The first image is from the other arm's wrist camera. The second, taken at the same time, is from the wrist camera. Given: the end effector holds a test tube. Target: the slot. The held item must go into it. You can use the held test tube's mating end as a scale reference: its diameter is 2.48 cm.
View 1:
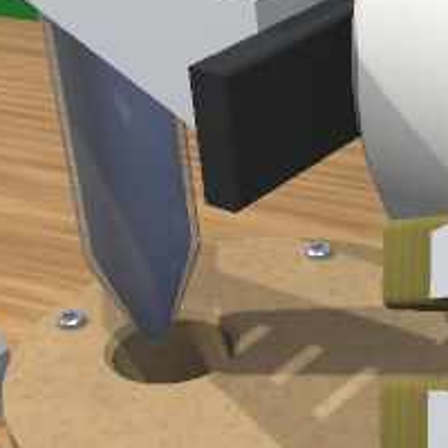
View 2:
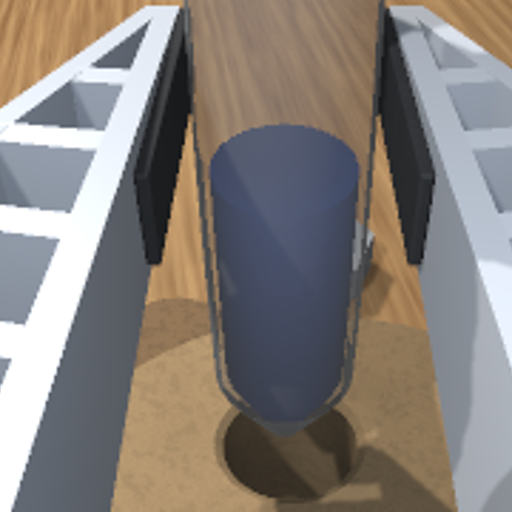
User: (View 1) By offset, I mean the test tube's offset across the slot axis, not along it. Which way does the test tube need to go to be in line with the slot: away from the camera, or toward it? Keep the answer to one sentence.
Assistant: It needs to go toward the camera.

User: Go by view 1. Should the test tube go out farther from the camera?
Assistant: No

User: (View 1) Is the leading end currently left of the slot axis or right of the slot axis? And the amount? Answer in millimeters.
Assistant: Left, 3 mm
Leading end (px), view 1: [156, 336]
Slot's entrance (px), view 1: [172, 345]
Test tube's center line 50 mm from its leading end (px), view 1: [123, 127]
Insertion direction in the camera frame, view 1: [0.04, 0.84, 0.54]
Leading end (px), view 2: [284, 424]
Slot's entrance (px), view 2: [290, 442]
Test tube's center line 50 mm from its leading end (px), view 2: [284, 275]
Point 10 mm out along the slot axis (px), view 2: [290, 419]
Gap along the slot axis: 2 mm
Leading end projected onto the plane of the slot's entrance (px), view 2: [284, 428]
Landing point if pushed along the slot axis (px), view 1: [157, 343]

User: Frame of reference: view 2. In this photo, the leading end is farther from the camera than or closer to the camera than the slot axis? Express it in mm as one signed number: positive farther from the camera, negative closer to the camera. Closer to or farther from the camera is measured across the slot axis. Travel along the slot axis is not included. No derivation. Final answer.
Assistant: 3

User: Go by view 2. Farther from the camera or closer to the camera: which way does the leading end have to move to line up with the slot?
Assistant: Closer
